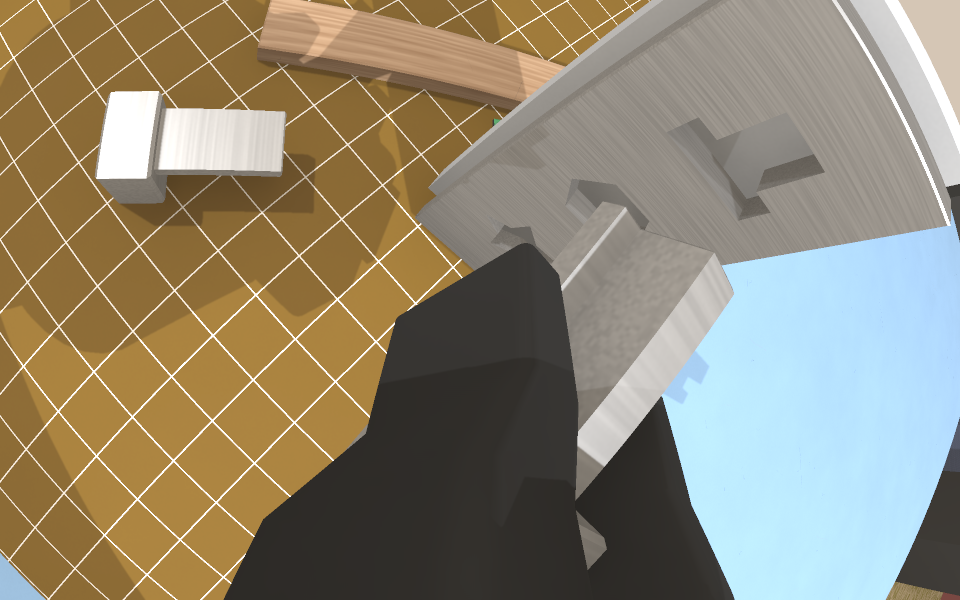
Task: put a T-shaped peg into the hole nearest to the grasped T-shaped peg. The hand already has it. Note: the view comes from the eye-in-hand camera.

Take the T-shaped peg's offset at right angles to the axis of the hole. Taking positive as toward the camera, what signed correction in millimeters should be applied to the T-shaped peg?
+4.2 mm
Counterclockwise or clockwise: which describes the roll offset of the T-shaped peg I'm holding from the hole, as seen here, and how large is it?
Clockwise, 18°.
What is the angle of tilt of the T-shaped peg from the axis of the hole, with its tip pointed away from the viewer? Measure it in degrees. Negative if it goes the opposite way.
-12
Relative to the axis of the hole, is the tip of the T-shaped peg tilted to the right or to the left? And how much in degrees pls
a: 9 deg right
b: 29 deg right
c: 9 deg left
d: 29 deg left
a
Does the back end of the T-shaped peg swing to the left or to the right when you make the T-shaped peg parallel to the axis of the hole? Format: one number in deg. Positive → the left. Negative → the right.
-9
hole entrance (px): [752, 161]
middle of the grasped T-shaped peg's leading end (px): [676, 254]
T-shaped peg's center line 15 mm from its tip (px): [613, 337]
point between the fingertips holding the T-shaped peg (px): [545, 366]
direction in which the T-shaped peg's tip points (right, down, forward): [0.64, -0.76, 0.08]
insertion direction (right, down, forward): [0.55, -0.77, 0.32]
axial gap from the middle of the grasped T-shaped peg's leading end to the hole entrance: 19.5 mm
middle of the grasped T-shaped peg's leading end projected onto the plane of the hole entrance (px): [719, 166]
